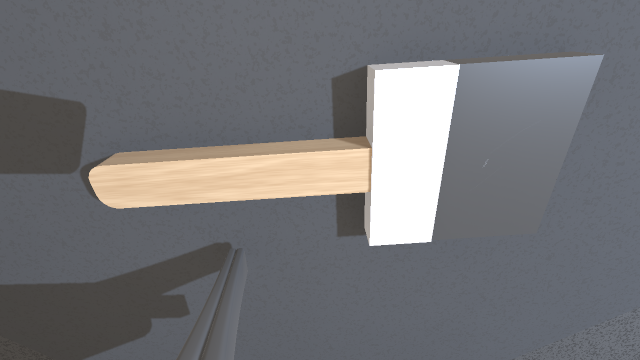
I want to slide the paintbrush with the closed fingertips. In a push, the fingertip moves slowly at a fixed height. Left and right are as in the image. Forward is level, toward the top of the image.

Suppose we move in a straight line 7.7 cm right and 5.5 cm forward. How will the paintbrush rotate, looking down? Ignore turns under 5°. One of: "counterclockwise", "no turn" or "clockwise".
no turn
